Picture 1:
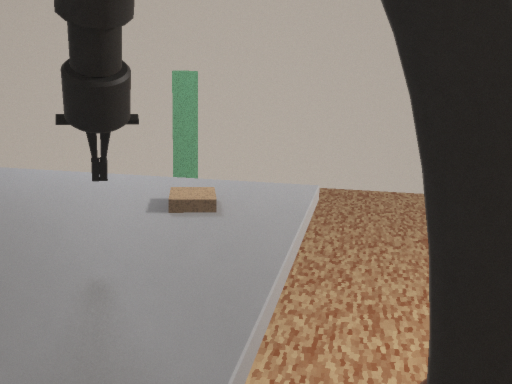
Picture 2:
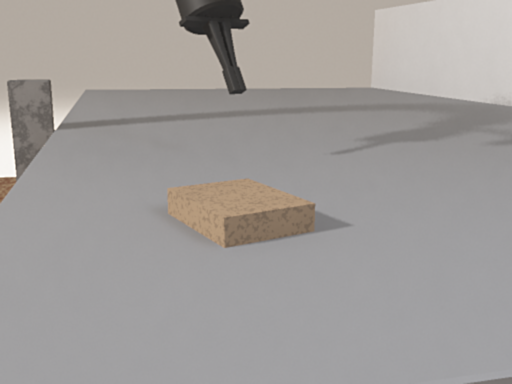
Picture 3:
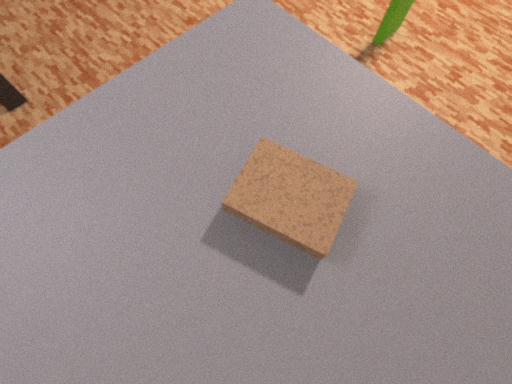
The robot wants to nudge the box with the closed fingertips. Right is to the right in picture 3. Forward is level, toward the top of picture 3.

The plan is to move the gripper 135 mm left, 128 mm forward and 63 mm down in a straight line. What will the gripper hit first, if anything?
Nothing
